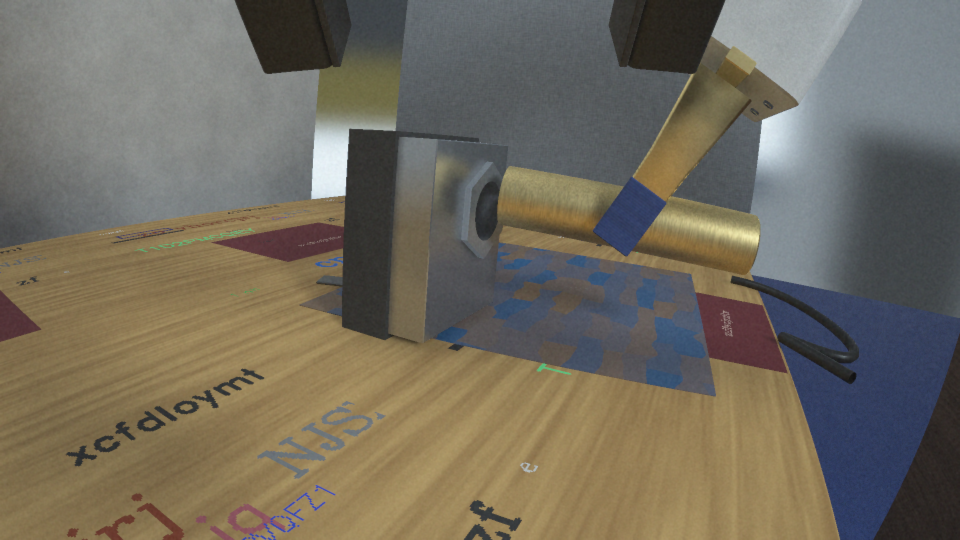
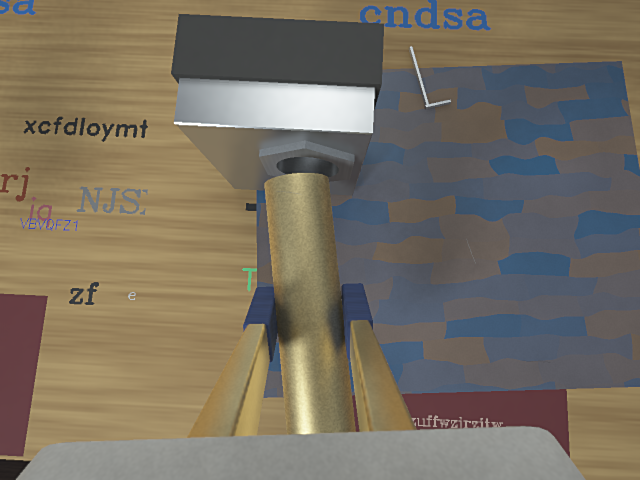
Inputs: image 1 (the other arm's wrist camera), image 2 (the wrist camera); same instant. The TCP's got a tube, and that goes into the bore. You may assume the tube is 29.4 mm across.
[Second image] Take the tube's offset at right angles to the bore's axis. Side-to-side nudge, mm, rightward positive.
5 mm

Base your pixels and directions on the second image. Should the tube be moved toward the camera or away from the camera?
away from the camera

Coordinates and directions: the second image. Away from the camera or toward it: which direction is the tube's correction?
Away from the camera.

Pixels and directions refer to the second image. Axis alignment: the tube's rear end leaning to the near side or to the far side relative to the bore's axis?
Far side

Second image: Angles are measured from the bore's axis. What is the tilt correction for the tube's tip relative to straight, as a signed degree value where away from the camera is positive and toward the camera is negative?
+2.4°
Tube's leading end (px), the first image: (505, 195)
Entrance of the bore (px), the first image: (488, 211)
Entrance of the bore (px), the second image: (307, 168)
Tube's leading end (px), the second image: (296, 182)
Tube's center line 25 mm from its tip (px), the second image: (302, 236)
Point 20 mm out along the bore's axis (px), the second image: (304, 208)
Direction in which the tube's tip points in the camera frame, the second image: [-0.10, -0.99, 0.08]
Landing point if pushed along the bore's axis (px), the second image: (298, 161)
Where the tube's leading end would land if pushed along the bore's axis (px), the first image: (487, 192)

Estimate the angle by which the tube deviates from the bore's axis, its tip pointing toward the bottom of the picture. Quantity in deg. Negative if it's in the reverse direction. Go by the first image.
-1.9

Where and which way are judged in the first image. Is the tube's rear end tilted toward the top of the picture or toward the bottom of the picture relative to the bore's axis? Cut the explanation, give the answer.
Down
